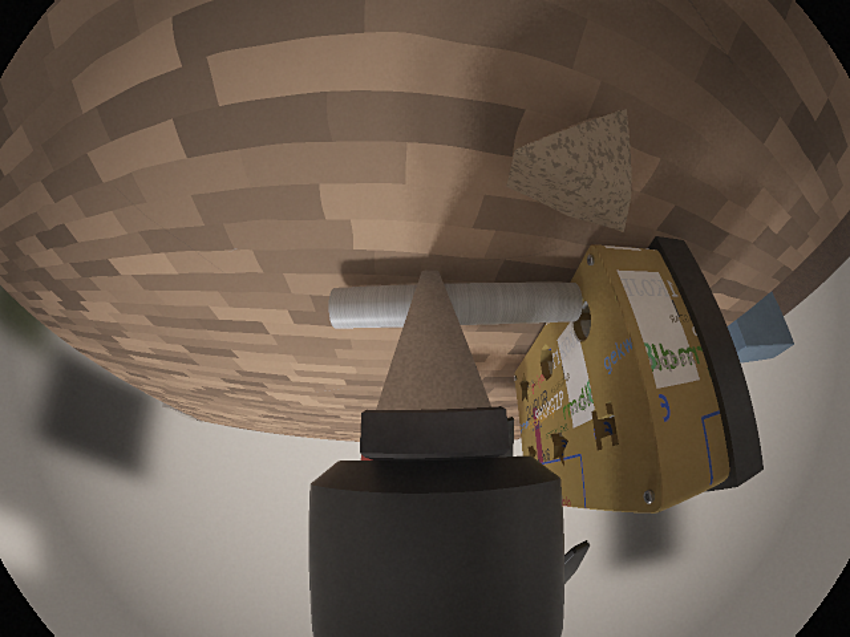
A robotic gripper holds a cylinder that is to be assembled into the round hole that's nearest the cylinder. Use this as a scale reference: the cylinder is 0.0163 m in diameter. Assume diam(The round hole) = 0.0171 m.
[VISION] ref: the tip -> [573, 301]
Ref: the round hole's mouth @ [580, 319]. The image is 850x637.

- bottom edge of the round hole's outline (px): [580, 340]
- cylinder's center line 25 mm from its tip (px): [517, 302]
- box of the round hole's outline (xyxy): [571, 298, 590, 340]
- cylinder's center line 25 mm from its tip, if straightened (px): [517, 302]
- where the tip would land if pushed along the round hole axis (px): [576, 301]
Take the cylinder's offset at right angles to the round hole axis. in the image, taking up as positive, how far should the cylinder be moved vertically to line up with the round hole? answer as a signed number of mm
-7.3 mm
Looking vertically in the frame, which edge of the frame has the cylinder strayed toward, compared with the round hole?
The top edge
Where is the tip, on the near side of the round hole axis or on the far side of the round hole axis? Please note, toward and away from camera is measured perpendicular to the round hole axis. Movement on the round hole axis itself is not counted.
far side
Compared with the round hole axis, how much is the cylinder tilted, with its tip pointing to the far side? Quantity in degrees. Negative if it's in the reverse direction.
0.0
